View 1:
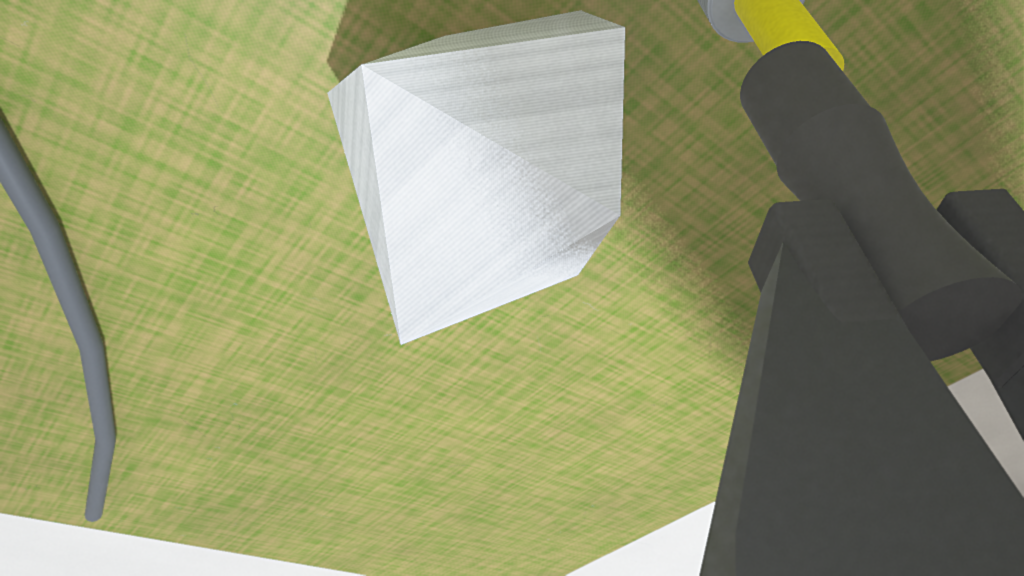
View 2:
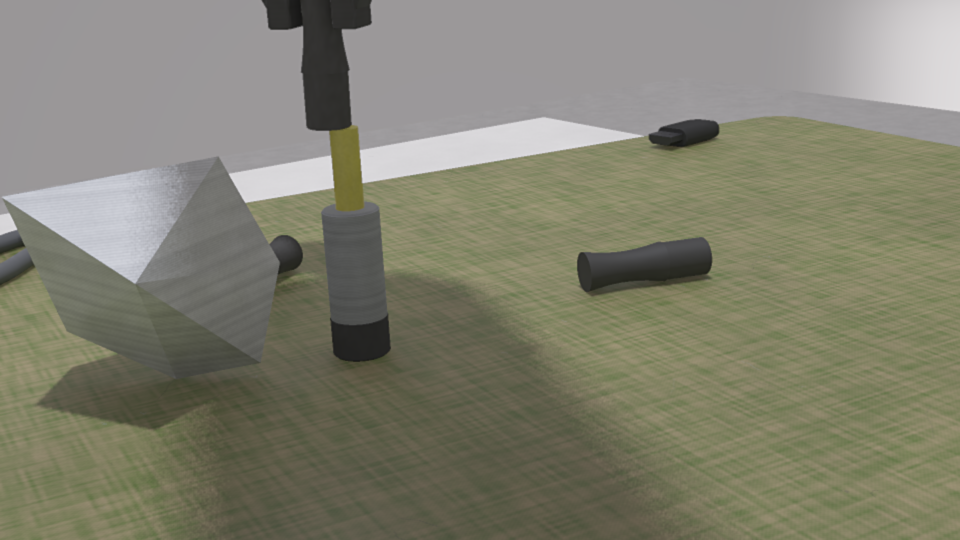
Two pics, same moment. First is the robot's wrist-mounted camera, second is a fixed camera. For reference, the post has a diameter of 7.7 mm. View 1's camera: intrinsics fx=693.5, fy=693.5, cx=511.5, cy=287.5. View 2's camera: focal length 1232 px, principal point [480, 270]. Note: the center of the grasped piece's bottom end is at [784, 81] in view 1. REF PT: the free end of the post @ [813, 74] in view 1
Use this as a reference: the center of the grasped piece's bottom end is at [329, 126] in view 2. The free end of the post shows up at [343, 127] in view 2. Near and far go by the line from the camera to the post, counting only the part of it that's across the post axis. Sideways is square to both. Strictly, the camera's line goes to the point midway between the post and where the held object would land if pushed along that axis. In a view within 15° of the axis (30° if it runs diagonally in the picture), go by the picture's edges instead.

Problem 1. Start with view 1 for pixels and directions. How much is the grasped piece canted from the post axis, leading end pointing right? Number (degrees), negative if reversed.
-1
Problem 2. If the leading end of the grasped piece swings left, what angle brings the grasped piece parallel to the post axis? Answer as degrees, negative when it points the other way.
-1
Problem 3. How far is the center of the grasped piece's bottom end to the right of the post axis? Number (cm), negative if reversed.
-0.33
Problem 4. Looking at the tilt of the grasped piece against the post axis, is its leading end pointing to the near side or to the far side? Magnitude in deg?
Near side, 1 degree
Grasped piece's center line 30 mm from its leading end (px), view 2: [321, 11]
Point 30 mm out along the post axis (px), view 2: [333, 11]
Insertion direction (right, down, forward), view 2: [0.05, 0.95, 0.29]
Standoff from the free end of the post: 0.03 cm
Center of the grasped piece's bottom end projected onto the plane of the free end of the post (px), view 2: [329, 127]
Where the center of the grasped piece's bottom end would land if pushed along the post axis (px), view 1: [783, 80]
